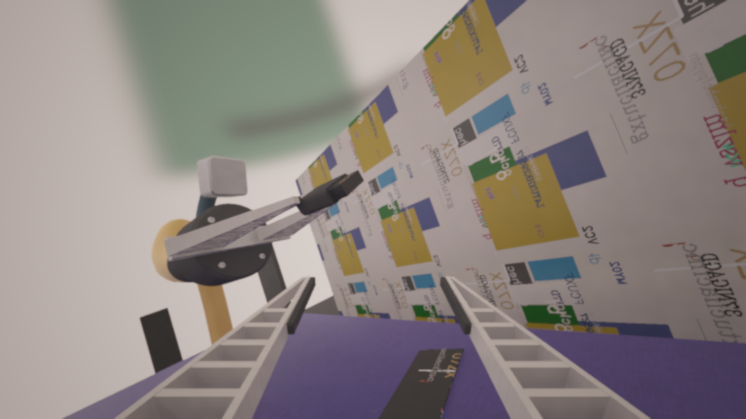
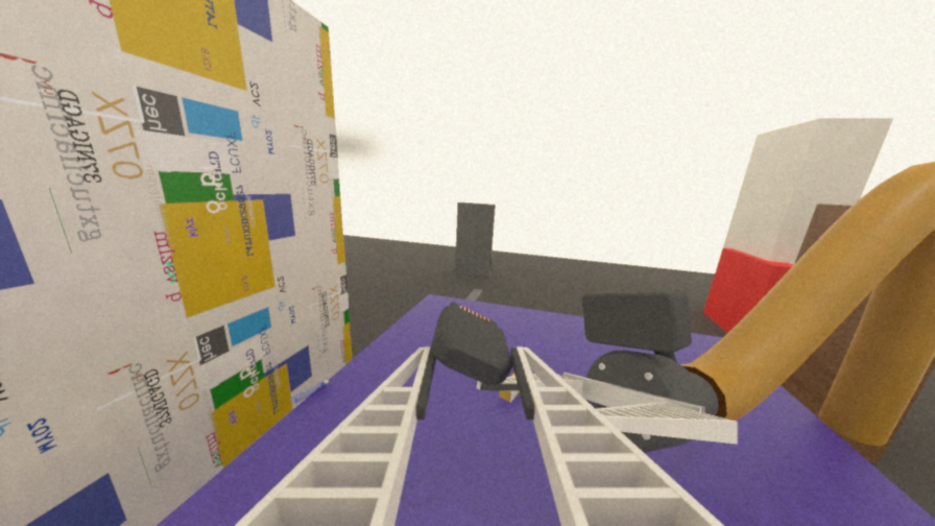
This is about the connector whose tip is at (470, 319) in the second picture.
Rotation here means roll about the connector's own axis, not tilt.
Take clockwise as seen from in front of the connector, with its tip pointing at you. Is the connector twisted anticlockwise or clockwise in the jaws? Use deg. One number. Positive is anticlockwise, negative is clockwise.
27
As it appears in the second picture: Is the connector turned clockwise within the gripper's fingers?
yes
